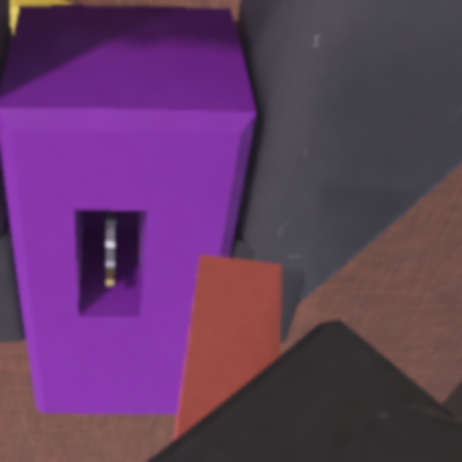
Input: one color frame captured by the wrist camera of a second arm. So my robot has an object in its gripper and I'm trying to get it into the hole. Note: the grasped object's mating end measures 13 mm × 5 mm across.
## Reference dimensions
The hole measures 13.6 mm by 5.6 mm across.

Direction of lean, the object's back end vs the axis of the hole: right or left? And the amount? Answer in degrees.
Left, 8.6°
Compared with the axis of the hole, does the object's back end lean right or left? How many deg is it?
Left, 8.6°
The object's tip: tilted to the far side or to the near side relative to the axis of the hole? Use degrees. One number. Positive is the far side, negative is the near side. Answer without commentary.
+6.5
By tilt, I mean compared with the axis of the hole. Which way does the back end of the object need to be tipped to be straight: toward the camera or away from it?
The back end needs to be tipped away from the camera.
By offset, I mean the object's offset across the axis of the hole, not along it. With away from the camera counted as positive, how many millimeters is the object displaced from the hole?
-6.1 mm
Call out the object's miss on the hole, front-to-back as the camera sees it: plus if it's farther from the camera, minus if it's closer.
-6.1 mm
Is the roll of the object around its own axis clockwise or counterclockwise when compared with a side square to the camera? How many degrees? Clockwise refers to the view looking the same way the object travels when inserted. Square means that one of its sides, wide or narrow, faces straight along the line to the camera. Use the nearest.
Clockwise, 4.6°
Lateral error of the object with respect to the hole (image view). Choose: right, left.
Right
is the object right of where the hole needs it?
yes
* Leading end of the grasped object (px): (226, 326)
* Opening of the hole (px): (110, 268)
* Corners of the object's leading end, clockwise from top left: (199, 250), (280, 261), (248, 389), (181, 381)
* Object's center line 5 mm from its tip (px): (221, 385)
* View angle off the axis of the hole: 49.5°
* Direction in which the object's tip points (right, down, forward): [0.16, -0.67, 0.73]
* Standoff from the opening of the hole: 10.9 mm
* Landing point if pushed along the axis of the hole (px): (213, 211)
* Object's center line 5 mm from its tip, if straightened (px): (233, 390)
